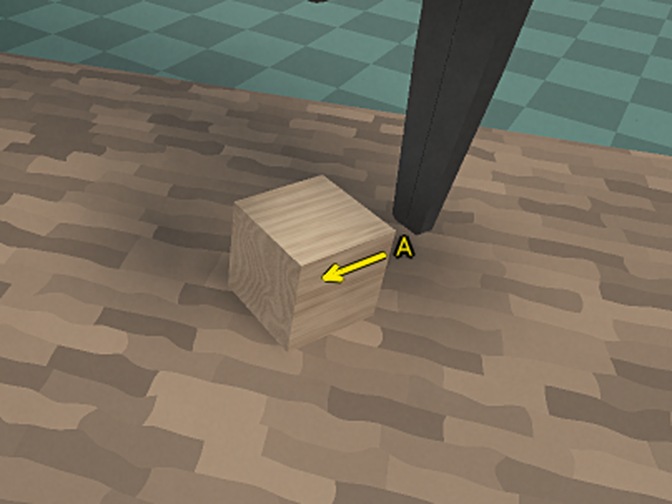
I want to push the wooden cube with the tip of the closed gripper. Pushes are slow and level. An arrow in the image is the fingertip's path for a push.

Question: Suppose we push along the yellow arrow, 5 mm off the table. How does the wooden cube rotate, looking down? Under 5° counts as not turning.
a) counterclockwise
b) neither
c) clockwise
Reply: b
